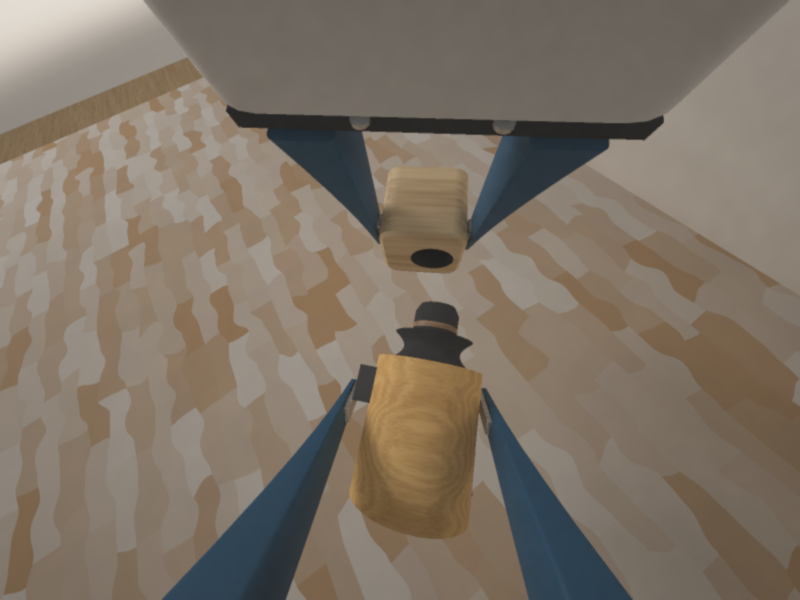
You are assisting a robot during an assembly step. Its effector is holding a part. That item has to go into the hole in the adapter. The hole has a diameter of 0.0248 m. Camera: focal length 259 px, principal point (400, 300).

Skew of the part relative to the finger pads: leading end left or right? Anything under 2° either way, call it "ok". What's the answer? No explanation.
right
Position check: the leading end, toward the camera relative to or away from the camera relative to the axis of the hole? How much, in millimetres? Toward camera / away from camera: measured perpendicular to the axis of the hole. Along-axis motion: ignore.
6.0 mm away
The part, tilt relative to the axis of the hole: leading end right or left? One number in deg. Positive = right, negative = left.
5
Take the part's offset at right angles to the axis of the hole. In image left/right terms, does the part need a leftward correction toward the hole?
Yes
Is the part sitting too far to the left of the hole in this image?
No
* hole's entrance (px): (431, 259)
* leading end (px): (438, 307)
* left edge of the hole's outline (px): (410, 258)
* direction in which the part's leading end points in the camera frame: [0.19, -0.94, 0.29]
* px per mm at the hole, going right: 1.7
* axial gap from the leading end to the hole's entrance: 26.7 mm
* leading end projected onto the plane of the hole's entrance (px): (440, 264)
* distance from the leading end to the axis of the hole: 8.1 mm
